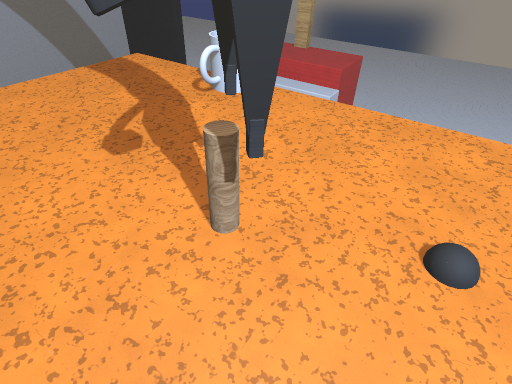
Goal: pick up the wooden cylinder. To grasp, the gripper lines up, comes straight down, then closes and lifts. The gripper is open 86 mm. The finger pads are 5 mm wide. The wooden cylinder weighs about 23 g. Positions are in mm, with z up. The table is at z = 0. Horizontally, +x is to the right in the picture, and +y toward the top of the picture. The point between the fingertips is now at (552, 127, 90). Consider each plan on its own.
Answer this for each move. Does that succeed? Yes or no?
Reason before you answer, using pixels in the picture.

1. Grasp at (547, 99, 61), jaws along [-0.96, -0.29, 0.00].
Open fingertips: (163, 186) and (290, 167)
Their height above the table: 61 mm
Way in: clear.
Between the pads: nothing. They close 8 mm to the side of it.
Answer: No

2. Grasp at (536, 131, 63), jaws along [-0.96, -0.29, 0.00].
Open fingertips: (158, 157) and (273, 142)
Their height above the table: 63 mm
Way in: clear.
The fingers overlap it by 23 mm from their tips.
They meet a corner or a slope.
That's too steep for friction to hold.
Answer: No

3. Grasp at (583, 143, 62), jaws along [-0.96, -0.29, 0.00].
Open fingertips: (225, 152) and (330, 138)
Their height above the table: 62 mm
Way in: a finger hits the wooden cylinder at (223, 120).
Answer: No

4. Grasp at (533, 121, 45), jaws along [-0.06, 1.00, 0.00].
Open fingertips: (215, 149) and (210, 216)
Their height above the table: 45 mm
Way in: clear.
The fingers overlap it by 41 mm from their tips.
Width at the pads: 22 mm
Once gripped, the pads press on it about 25° from head-on.
Weight: about 23 g
Center of mass: (223, 180), 7 mm horizontally from the middle of where it's gripped
The pads can hold that.
Answer: Yes

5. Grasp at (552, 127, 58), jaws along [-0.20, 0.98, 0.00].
Open fingertips: (232, 132) and (251, 193)
Their height above the table: 58 mm
Way in: clear.
The fingers overlap it by 28 mm from their tips.
They only catch its edge, so the first finger pushes it aside.
Answer: No
